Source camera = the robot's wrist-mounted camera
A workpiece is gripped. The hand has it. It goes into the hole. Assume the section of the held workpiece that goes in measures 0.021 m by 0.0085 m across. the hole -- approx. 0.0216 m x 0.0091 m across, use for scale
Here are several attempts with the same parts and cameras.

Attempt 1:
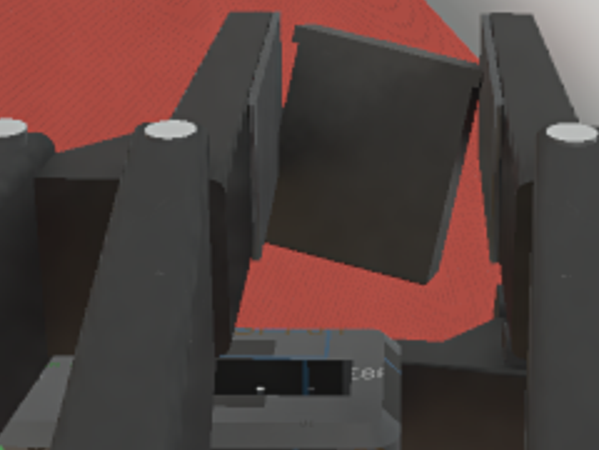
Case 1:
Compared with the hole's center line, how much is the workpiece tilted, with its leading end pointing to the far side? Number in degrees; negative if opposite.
-10.3
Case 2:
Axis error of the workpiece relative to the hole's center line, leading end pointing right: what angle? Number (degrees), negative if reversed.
-13.1
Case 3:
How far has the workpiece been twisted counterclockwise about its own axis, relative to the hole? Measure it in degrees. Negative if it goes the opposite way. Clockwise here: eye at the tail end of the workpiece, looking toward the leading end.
-12.2
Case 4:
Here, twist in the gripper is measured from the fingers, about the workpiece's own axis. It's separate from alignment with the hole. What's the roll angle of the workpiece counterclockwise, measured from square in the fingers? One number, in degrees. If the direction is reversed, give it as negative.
-10.9

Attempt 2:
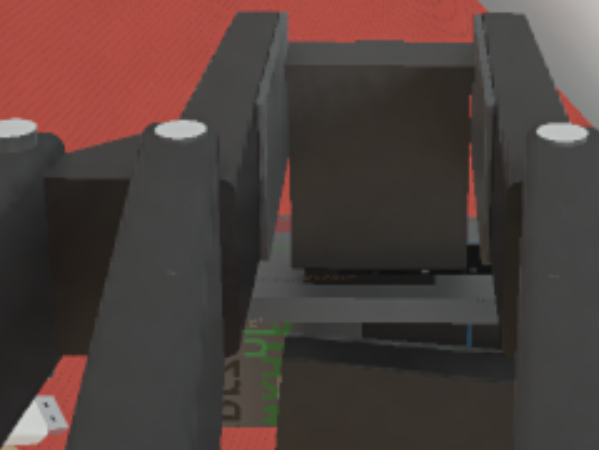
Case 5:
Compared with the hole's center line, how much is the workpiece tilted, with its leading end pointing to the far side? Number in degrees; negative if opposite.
-0.3
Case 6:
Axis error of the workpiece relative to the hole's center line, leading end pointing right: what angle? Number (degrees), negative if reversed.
-0.1
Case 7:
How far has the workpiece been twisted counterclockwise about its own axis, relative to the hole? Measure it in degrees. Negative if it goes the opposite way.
0.4
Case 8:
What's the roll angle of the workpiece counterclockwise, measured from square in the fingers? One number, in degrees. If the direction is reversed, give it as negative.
0.4

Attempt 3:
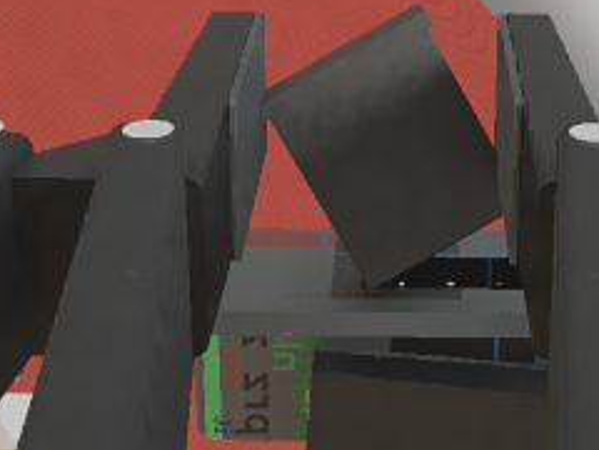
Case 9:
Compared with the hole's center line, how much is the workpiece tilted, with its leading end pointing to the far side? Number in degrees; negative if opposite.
-6.3
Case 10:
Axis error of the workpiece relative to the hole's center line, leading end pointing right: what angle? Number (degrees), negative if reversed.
29.7
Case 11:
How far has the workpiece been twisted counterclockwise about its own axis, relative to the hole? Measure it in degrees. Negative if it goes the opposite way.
8.1
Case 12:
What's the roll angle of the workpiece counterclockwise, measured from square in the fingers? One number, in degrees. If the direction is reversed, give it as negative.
6.2

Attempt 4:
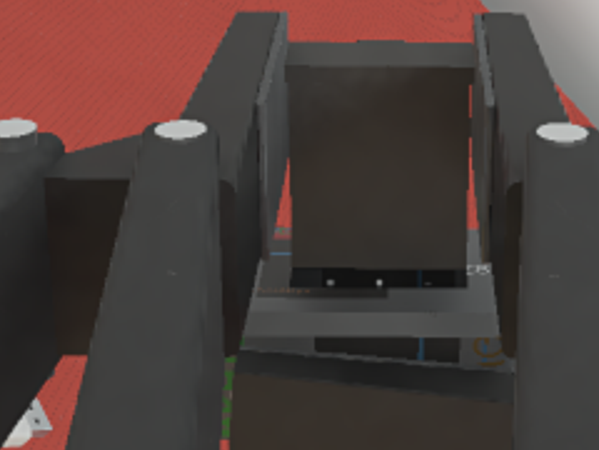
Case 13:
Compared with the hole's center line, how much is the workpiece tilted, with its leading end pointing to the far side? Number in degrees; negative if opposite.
0.2
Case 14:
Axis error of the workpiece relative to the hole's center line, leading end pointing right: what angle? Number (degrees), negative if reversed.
-0.1
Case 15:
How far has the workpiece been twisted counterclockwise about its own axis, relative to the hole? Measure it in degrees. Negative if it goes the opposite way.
0.0
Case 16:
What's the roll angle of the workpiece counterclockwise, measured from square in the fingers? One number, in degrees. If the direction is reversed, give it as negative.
0.0

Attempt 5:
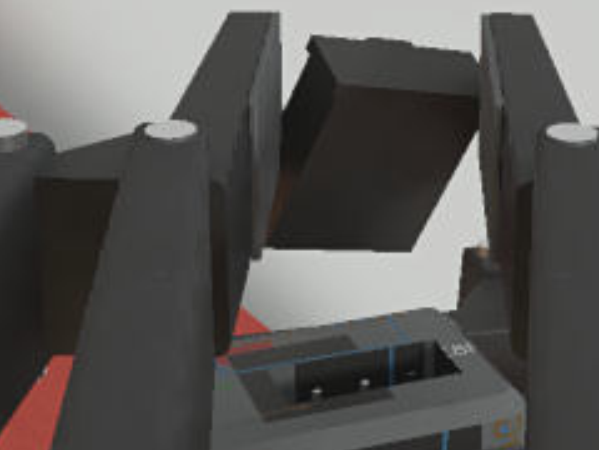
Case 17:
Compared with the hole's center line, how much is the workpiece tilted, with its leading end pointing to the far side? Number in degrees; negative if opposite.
14.9
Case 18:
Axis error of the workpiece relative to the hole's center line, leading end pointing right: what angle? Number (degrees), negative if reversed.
-22.3
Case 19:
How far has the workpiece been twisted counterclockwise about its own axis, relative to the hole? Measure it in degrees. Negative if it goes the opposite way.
6.0
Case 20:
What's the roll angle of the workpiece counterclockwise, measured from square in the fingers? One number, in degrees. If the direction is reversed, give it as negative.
24.6

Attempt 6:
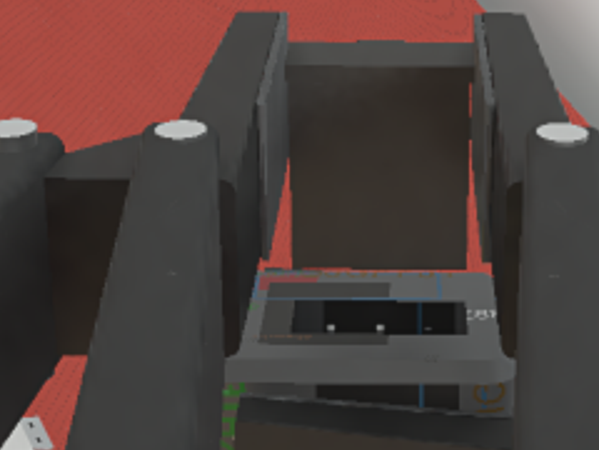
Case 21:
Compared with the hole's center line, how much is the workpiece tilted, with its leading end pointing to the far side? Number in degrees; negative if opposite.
0.0
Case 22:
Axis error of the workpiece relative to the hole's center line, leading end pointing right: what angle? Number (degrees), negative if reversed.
0.0
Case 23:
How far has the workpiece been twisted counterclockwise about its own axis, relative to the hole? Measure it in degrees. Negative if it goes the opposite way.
0.0
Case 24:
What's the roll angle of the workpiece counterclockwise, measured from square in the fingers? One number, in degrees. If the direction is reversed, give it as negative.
0.0

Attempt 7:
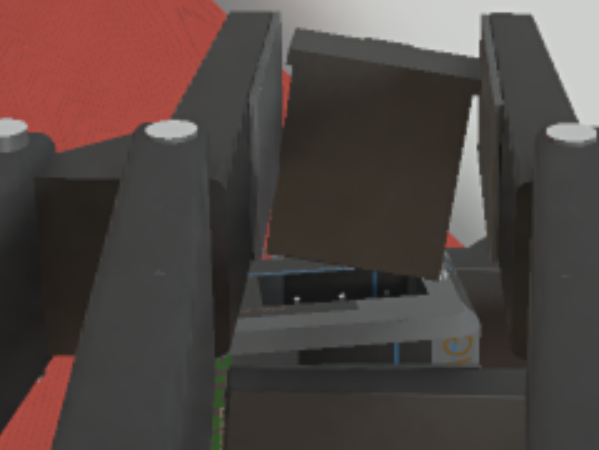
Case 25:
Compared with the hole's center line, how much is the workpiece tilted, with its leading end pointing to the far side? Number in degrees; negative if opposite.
-1.1
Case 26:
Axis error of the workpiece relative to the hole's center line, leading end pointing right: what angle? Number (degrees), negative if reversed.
-8.8
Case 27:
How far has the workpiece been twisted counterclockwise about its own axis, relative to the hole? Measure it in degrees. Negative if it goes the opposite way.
-11.8
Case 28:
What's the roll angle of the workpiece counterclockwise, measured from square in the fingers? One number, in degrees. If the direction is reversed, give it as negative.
-1.6

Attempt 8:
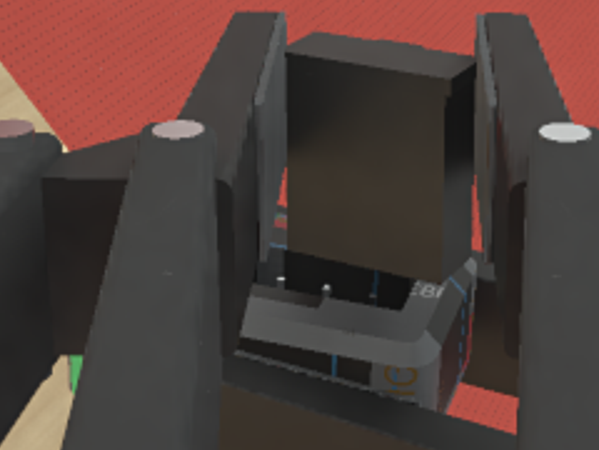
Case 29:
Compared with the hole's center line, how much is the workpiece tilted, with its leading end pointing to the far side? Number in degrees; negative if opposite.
-5.8
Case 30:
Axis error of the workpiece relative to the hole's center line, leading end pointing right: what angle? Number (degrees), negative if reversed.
2.3
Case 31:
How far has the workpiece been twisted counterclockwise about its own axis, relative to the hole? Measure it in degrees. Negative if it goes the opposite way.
-11.7
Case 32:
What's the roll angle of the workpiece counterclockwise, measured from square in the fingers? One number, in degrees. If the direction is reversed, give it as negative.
-26.5
